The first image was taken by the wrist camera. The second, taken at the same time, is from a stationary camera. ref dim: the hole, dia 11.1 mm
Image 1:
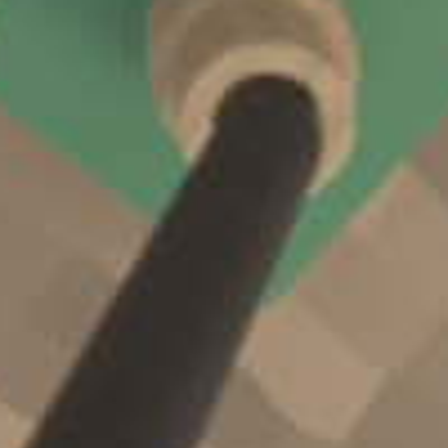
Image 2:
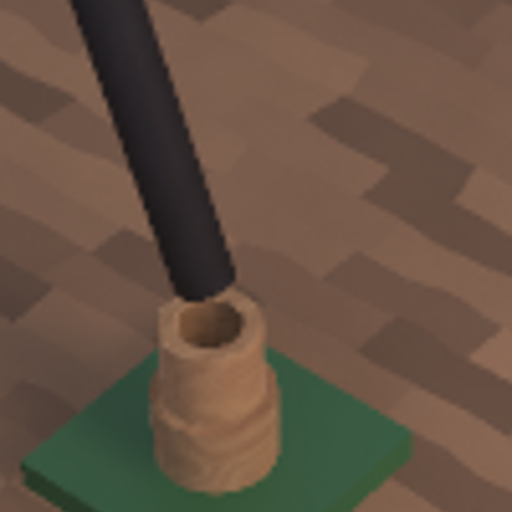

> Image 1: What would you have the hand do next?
Swing the gripped pipe's rear end 11.8° to the right and 7.4° further from the camera, pivoting on its tip. Shift the gripped pipe 1.3 mm further from the camera. Then guide it straight in.
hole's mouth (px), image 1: (266, 125)
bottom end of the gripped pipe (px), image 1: (268, 143)
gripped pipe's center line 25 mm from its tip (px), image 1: (227, 225)
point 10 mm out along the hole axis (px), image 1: (275, 162)
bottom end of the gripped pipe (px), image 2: (204, 280)
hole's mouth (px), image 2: (209, 322)
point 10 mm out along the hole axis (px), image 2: (206, 277)
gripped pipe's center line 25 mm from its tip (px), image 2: (161, 155)
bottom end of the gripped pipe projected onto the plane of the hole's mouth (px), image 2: (206, 317)
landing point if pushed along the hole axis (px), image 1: (262, 113)
